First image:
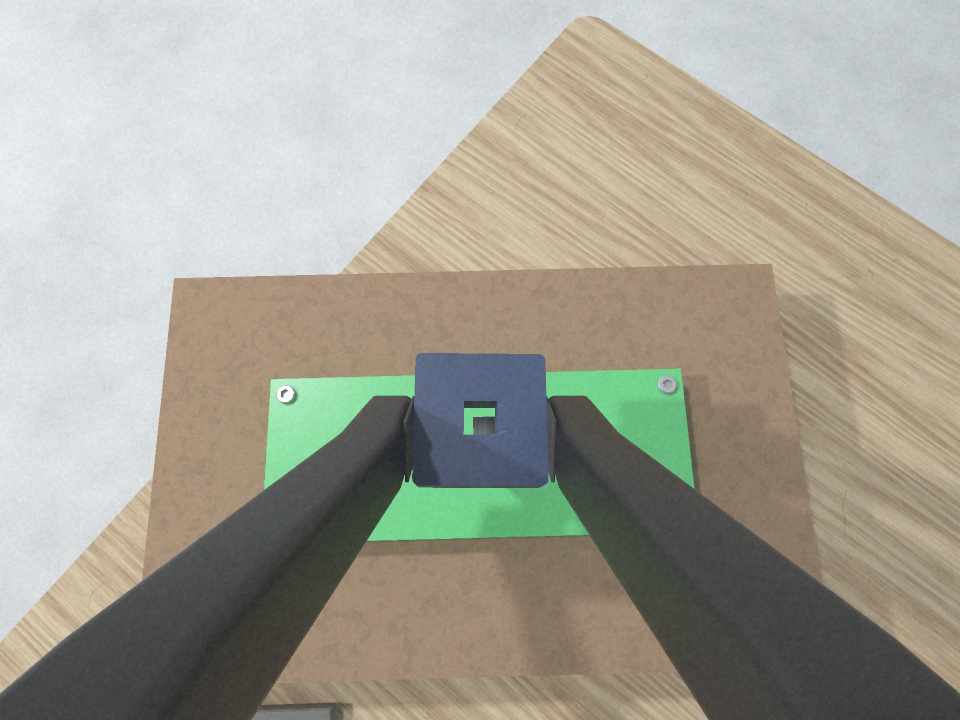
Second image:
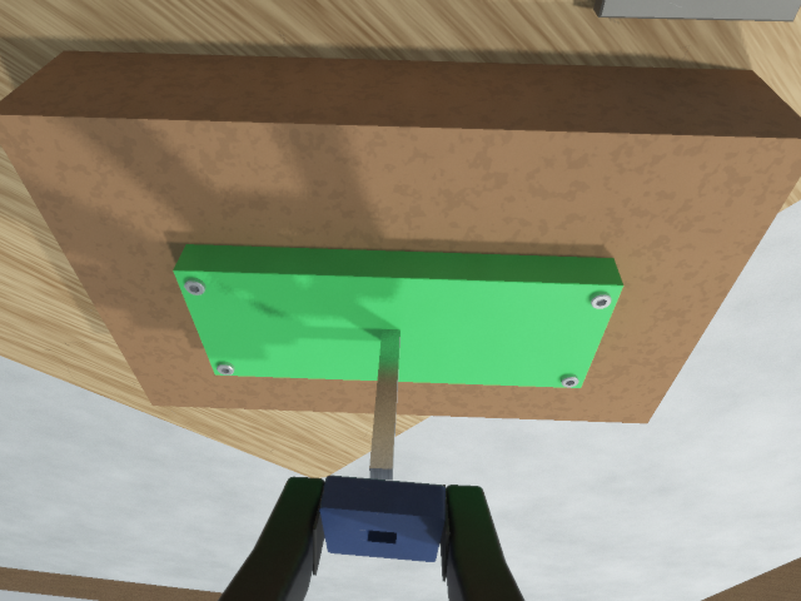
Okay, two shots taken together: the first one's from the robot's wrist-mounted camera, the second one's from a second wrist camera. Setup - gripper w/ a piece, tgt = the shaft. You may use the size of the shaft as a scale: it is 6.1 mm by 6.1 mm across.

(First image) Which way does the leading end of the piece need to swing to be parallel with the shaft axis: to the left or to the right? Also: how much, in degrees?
Right, 2 degrees

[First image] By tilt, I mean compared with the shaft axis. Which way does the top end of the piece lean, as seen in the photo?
Right

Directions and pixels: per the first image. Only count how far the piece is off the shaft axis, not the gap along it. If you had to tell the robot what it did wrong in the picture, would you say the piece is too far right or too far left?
I'd say it's too far left.

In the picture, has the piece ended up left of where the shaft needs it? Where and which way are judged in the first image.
Yes

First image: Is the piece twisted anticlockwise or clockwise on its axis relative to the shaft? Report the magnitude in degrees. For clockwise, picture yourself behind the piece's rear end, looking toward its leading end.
Clockwise, 1 degree

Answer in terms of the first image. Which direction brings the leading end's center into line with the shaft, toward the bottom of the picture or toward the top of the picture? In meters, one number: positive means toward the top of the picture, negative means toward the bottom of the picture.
0.0000
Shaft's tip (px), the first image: [485, 429]
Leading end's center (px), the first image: [479, 423]
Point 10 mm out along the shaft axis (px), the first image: [486, 422]
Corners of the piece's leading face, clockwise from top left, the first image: [417, 362], [540, 363], [543, 488], [414, 487]
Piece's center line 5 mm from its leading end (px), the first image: [480, 420]
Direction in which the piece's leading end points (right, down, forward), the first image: [-0.04, 0.26, 0.97]
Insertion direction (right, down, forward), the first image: [0.00, 0.26, 0.97]
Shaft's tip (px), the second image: [381, 474]
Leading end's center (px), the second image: [385, 505]
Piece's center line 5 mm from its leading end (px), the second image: [383, 524]
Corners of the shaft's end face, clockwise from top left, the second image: [369, 468], [392, 468], [392, 479], [370, 478]
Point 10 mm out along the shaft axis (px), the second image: [378, 511]
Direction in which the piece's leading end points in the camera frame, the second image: [0.07, -0.71, 0.70]
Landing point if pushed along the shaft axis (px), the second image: [387, 474]
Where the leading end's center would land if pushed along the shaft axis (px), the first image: [479, 429]
